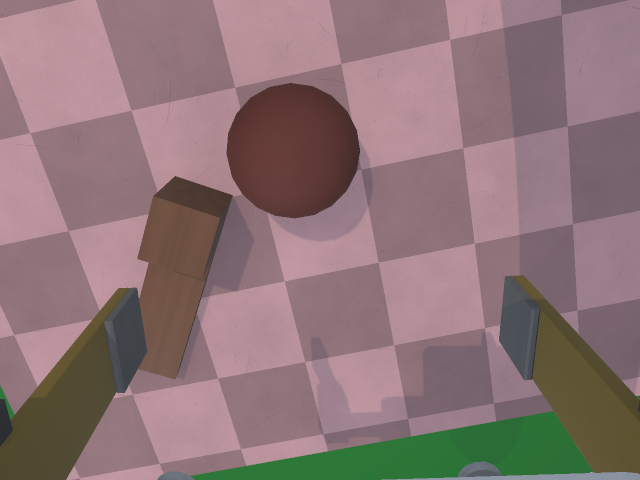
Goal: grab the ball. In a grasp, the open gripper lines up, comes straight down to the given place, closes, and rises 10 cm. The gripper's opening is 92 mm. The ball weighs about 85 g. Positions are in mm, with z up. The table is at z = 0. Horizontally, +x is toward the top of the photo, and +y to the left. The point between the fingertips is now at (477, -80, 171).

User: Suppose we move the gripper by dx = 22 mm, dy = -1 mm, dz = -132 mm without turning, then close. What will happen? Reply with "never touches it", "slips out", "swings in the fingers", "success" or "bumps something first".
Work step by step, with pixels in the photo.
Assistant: Open fingertips: (222, 145) and (416, 139)
Their height above the table: 40 mm
Way in: clear.
The fingers overlap it by 25 mm from their tips.
Width at the pads: 62 mm
Once gripped, the pads press on it about 10° from head-on.
Weight: about 85 g
Center of mass: (293, 151), 6 mm horizontally from the middle of where it's gripped
The pads can hold that.
Answer: success
